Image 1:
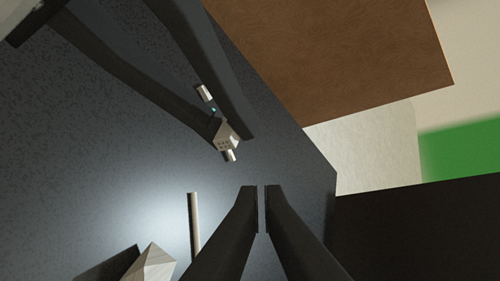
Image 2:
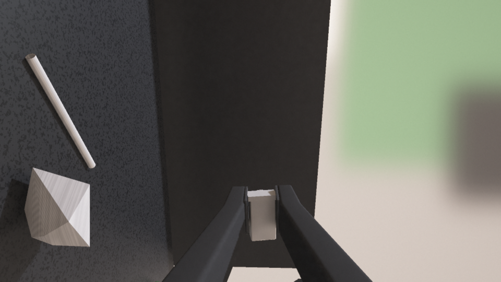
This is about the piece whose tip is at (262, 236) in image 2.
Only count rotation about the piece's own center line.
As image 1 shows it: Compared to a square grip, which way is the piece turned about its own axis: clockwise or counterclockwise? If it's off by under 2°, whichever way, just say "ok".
Clockwise
